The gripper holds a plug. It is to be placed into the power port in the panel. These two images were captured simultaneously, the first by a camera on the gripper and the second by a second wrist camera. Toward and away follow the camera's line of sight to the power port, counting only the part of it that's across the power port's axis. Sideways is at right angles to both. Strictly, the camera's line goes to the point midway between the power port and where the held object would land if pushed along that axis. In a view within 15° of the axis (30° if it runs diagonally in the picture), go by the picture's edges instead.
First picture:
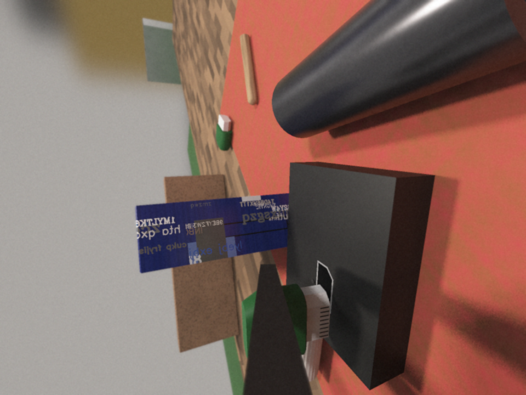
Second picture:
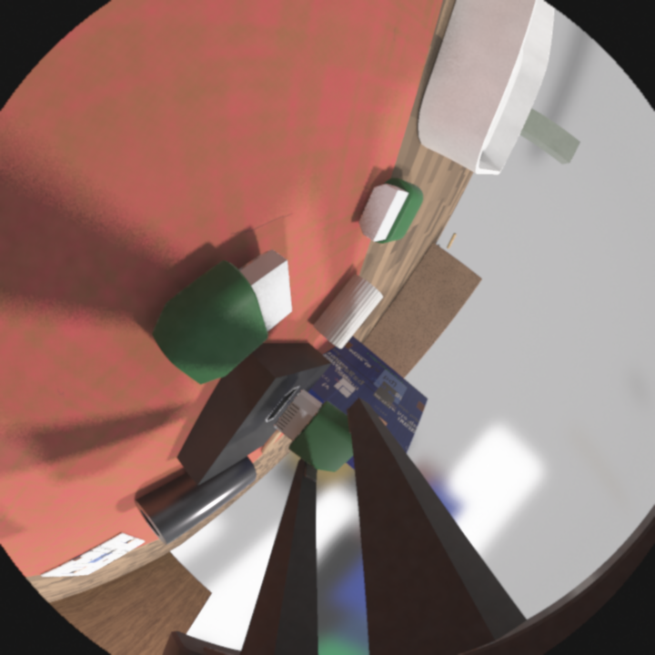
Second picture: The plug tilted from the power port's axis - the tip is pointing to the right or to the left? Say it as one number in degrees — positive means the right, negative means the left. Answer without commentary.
-6.6
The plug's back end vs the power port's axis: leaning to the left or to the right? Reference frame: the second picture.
Right
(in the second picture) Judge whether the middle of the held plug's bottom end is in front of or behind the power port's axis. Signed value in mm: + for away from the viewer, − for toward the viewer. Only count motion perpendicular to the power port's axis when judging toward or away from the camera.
-8
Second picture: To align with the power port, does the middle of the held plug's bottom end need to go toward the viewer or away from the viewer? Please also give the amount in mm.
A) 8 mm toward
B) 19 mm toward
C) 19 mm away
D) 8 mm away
D
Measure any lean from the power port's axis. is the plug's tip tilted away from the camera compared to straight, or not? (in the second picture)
no
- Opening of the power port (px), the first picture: x=323, y=290
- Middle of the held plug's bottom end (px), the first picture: x=324, y=313
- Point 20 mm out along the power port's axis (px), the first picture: x=280, y=302
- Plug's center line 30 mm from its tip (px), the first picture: x=246, y=329
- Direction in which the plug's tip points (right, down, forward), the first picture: [0.97, -0.07, 0.23]
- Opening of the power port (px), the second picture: x=280, y=405
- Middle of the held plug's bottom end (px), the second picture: x=286, y=409
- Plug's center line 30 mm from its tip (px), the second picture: x=347, y=453
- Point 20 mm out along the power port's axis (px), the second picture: x=314, y=438
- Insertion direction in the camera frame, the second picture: [-0.73, -0.62, 0.28]
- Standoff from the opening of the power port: 5 mm
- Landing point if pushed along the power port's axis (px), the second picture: x=278, y=401
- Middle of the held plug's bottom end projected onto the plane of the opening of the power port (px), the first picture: x=334, y=310
